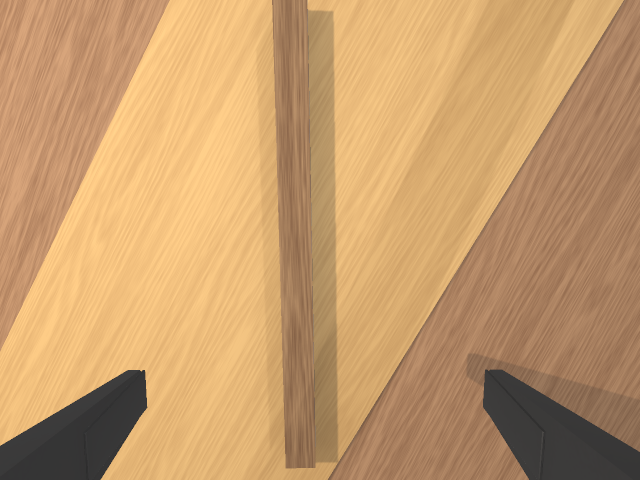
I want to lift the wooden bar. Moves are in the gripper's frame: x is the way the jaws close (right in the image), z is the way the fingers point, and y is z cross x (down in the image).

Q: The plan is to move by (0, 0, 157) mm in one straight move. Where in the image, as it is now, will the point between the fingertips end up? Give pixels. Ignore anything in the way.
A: (316, 267)

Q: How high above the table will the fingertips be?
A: -10 mm

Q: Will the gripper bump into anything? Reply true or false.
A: true

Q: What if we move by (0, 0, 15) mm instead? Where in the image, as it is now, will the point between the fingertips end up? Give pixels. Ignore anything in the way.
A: (315, 363)

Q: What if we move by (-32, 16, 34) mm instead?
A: (225, 383)
